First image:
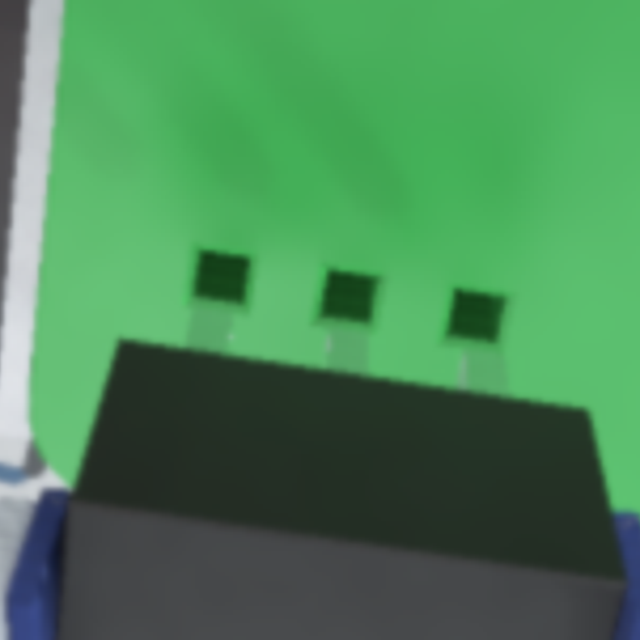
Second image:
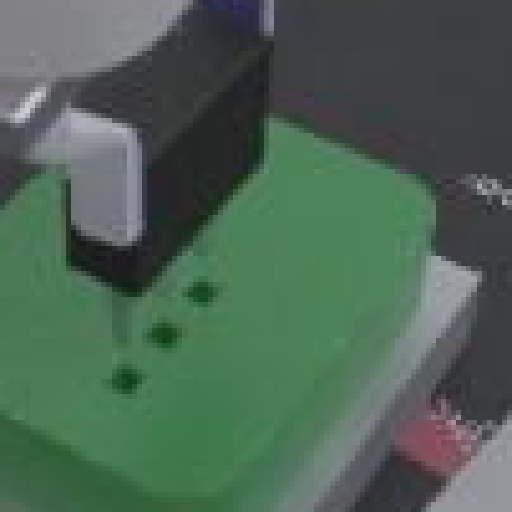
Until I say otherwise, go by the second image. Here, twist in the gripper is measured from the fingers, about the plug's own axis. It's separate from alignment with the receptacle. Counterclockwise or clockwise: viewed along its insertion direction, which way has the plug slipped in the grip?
It has slipped clockwise in the grip.
